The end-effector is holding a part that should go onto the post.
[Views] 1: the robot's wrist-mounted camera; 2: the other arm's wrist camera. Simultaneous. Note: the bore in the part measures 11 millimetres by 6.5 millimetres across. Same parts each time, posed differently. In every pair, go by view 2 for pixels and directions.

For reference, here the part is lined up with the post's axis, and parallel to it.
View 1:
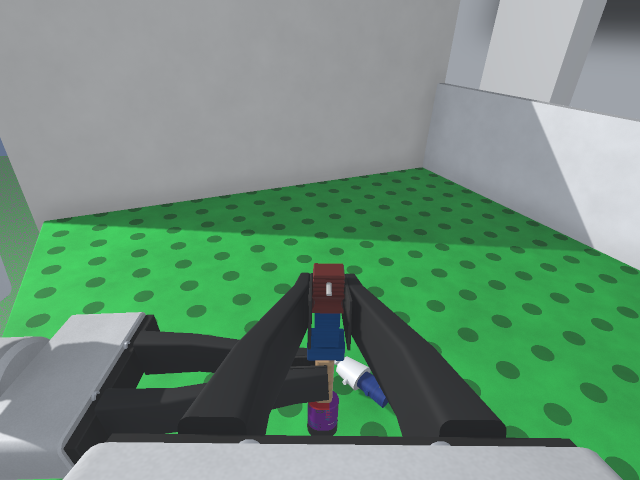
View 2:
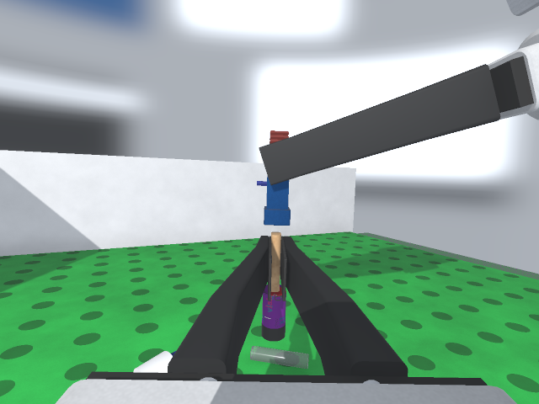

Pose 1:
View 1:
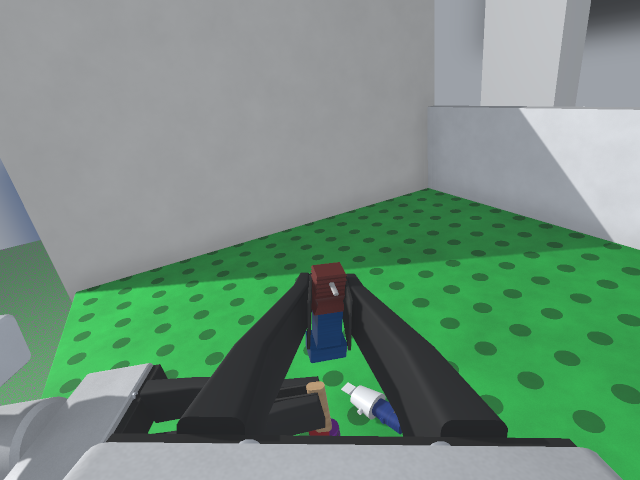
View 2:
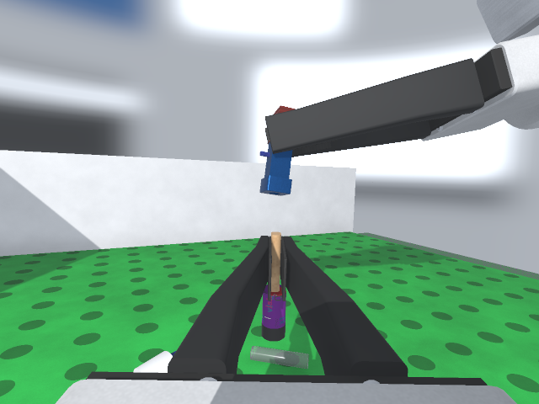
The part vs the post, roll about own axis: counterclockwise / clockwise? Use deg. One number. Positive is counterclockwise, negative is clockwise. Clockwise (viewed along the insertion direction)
13.8
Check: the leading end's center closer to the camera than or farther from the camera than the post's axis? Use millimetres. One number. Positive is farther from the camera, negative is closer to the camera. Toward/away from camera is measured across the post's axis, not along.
8.7
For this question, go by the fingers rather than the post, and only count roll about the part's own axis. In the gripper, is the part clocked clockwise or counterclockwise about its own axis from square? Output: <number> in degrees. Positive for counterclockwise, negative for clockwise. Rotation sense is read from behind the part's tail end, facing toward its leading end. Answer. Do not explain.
13.8
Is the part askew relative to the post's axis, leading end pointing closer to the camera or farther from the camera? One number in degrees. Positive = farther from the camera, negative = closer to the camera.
-9.6
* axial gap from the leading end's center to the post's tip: 22.7 mm

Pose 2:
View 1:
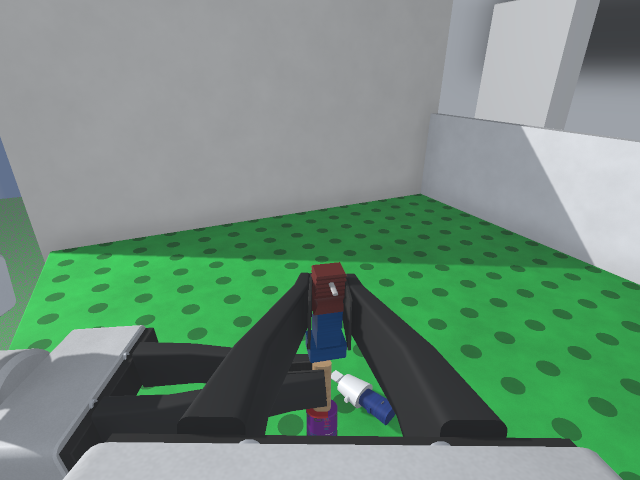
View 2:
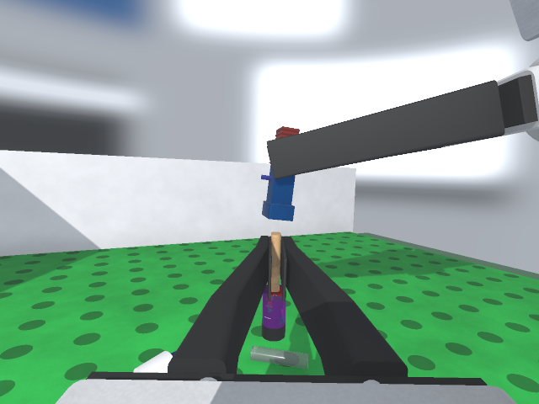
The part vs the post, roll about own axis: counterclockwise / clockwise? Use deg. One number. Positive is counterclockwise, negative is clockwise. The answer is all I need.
12.6
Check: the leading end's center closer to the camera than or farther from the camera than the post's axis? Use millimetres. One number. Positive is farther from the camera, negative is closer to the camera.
1.8
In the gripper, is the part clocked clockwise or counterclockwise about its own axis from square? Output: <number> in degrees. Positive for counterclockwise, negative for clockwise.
12.6
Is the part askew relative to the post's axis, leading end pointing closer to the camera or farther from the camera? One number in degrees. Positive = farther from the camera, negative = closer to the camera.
-1.6
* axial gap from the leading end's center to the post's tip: 8.9 mm
